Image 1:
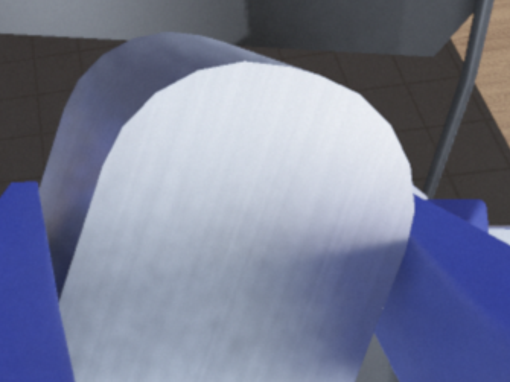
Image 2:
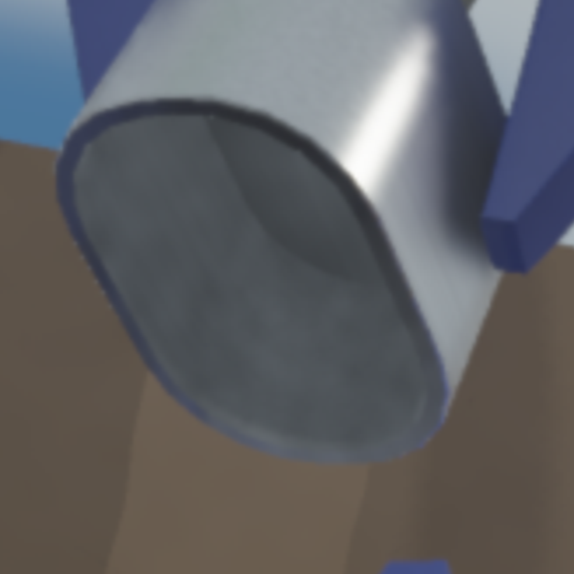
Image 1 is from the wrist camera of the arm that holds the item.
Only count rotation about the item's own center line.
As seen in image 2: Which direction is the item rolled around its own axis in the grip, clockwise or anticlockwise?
Anticlockwise
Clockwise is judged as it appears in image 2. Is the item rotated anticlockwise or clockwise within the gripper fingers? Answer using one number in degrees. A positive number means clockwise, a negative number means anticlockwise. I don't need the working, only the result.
-17
